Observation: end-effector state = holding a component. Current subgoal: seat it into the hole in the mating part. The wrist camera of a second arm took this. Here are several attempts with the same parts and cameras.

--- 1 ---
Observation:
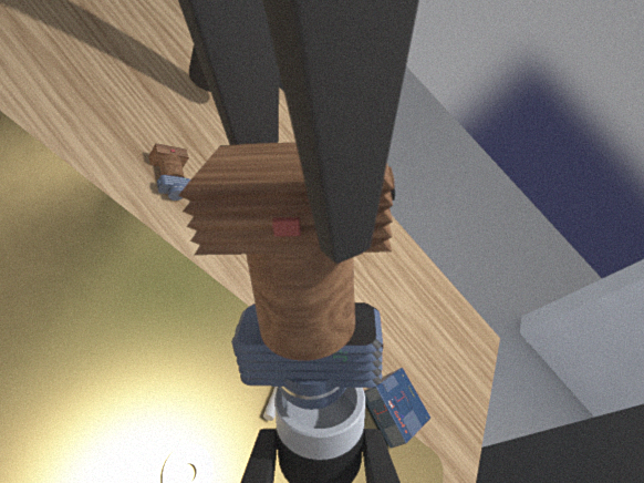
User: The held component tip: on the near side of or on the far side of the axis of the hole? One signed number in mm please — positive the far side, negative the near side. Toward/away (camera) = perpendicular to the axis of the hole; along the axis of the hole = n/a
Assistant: +2.5

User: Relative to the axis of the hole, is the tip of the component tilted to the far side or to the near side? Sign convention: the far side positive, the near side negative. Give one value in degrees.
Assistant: +6

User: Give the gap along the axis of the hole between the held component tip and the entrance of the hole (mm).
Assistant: 3.4 mm

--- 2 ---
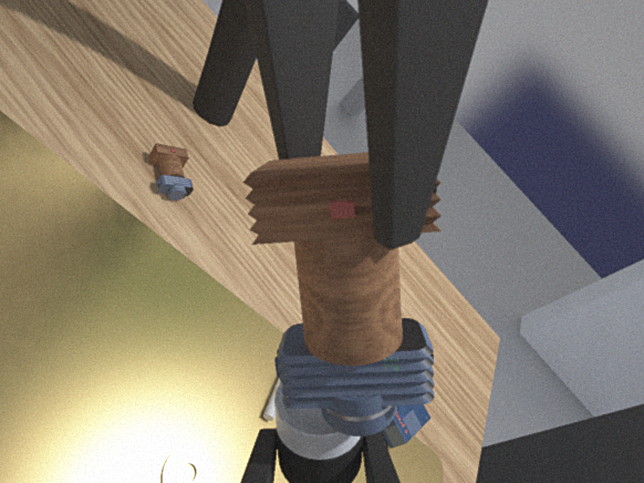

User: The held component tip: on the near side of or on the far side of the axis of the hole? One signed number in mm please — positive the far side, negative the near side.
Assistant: -5.2

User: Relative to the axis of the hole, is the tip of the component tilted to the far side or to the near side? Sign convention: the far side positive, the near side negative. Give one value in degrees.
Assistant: -8

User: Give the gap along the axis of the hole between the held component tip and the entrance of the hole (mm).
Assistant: 1.7 mm

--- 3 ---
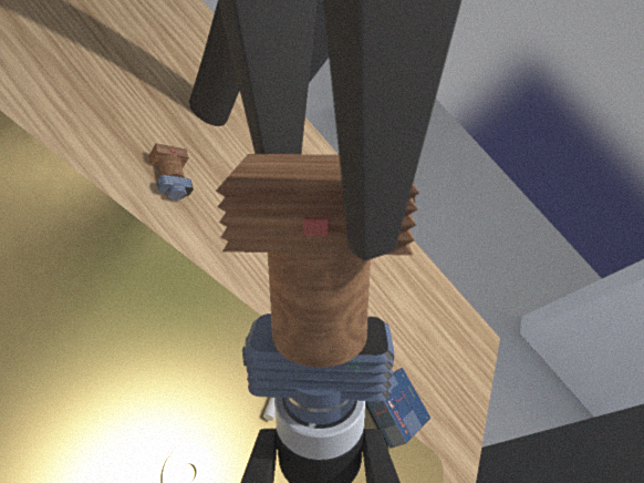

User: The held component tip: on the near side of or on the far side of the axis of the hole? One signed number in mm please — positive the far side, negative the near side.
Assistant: 0.0

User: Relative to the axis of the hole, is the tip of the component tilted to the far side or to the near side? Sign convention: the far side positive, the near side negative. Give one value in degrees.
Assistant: 0

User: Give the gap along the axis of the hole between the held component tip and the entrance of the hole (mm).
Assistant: 0.2 mm

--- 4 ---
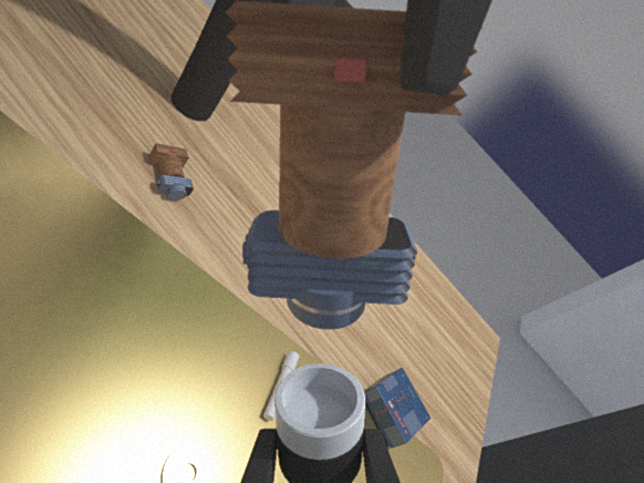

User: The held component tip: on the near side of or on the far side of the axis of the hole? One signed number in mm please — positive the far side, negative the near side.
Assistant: +0.9

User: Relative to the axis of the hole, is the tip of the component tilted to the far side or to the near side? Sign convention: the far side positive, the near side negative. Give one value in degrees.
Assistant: +5

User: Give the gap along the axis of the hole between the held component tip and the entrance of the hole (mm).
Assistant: 29.9 mm
